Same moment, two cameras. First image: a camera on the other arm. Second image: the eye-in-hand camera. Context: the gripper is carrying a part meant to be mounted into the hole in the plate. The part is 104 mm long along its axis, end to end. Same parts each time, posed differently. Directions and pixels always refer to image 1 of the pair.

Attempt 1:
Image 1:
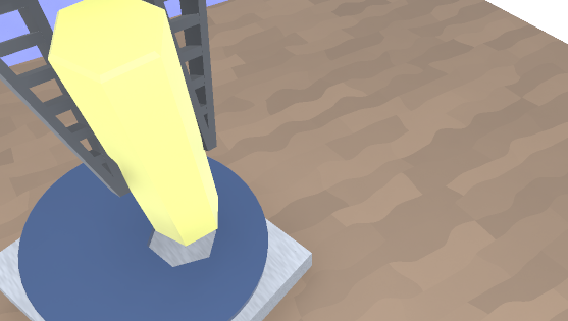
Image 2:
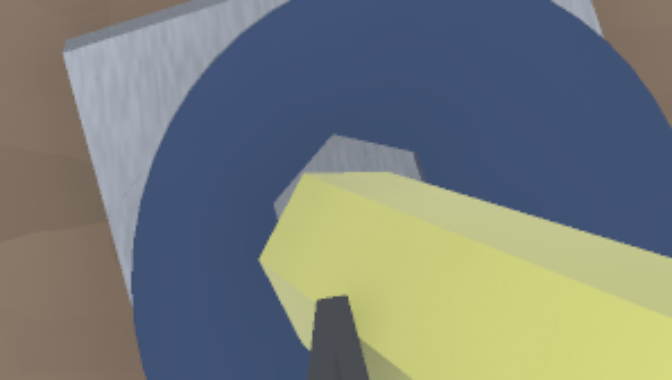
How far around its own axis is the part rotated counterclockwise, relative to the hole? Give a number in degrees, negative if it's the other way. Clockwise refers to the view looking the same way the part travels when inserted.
11
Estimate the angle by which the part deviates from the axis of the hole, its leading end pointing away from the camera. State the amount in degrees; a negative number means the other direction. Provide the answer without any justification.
7
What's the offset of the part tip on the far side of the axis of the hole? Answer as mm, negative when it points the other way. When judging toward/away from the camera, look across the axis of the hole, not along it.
4
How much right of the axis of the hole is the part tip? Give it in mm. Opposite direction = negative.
3
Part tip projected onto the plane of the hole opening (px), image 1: (189, 226)

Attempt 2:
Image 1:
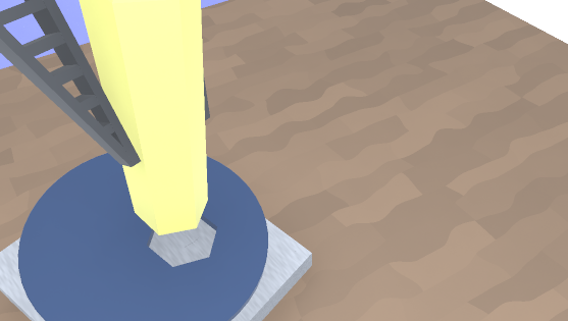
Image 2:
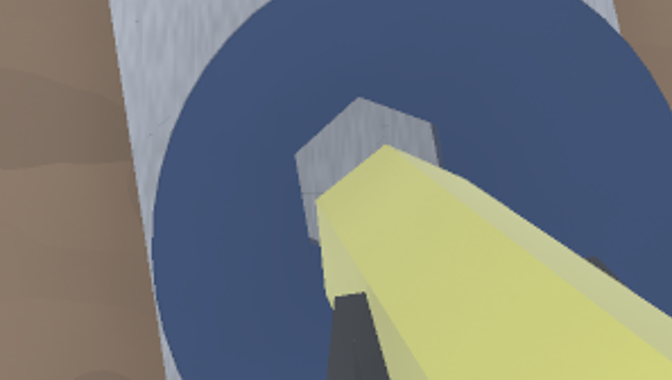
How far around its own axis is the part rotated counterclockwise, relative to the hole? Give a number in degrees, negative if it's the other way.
-4
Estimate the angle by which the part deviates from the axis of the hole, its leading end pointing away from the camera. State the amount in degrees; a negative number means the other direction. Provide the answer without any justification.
0
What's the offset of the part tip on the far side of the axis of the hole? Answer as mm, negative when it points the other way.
5
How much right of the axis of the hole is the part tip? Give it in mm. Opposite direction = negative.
-3
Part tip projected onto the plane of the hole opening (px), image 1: (175, 227)

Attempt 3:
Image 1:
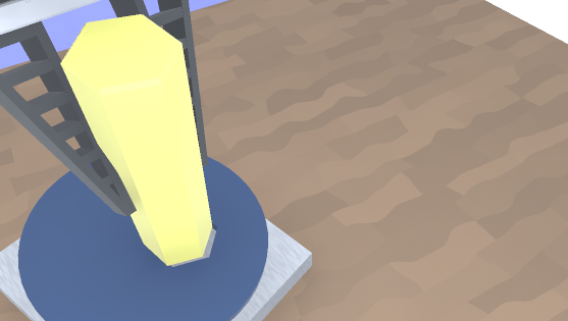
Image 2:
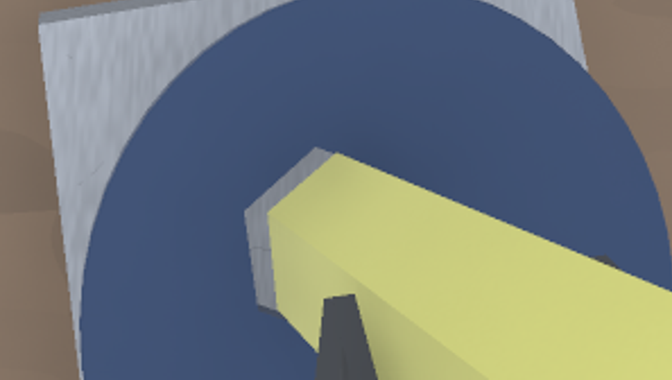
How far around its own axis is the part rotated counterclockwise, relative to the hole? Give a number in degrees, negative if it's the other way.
-3
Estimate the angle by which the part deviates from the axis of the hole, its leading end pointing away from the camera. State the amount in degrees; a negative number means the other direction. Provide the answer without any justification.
3
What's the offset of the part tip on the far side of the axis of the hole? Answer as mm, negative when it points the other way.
-1
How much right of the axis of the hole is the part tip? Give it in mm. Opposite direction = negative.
-2
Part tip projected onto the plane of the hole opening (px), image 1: (179, 238)

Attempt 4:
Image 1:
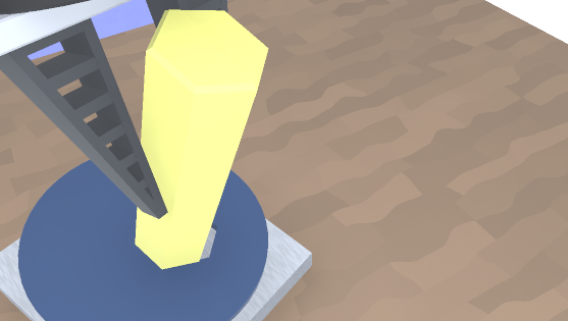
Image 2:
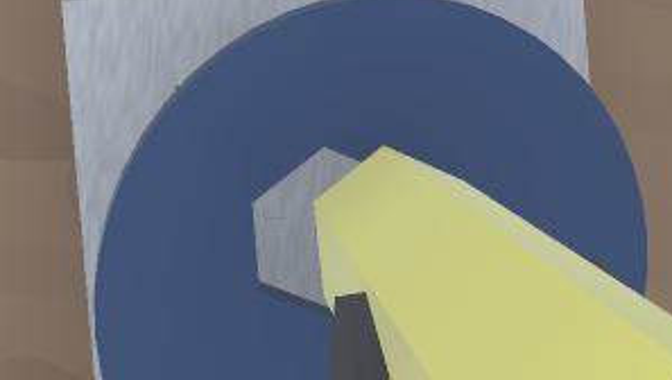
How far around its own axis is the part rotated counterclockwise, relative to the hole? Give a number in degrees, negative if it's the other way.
0
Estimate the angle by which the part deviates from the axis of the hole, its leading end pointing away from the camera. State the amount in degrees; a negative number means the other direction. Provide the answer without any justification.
6
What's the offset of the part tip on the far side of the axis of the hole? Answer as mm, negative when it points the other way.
-8
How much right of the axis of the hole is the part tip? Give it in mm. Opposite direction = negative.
-5
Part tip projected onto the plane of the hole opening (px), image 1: (174, 252)

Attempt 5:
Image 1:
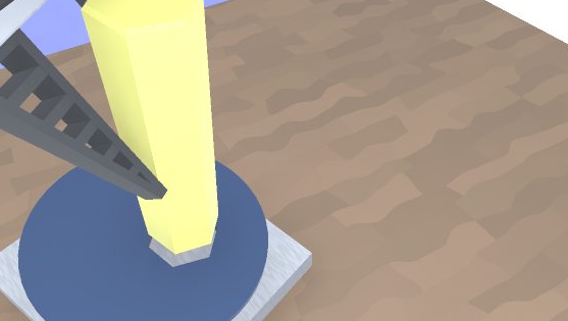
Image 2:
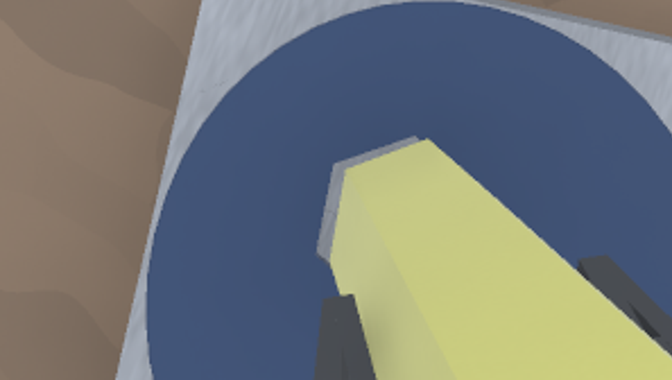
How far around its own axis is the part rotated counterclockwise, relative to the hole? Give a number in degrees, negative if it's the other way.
1
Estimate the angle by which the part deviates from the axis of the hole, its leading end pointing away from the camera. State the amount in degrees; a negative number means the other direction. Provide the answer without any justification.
-1
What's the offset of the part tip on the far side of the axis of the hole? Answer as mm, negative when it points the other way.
-2
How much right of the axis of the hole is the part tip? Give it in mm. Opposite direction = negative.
1
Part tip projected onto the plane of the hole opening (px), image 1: (186, 238)

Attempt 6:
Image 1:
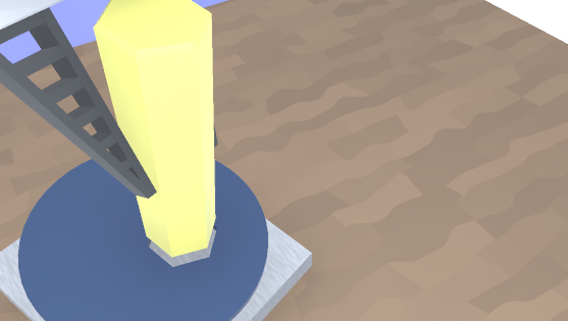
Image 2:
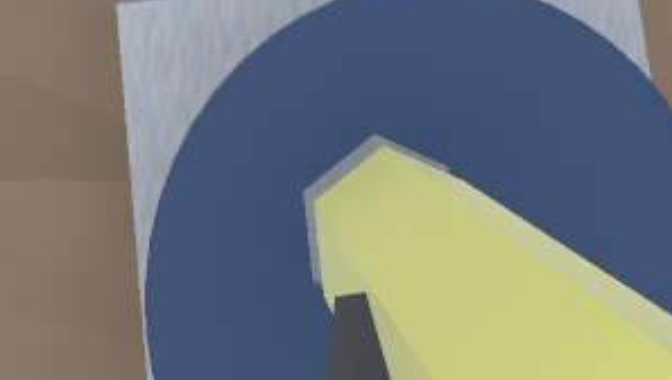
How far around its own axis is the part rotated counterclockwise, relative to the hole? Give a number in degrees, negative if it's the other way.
0
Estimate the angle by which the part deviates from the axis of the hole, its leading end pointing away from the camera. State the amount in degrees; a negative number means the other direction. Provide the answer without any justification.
0
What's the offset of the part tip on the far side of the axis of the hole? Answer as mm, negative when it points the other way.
0
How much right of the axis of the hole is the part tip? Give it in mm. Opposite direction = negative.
0
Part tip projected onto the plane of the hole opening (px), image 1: (182, 235)
